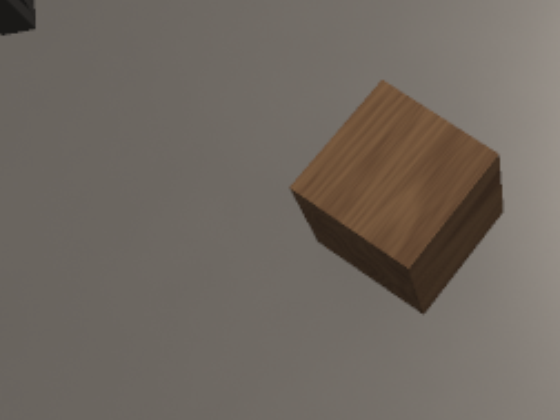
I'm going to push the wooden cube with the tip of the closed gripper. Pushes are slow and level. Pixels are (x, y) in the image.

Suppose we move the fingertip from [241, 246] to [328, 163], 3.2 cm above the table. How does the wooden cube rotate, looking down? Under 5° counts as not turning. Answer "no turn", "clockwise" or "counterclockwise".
clockwise
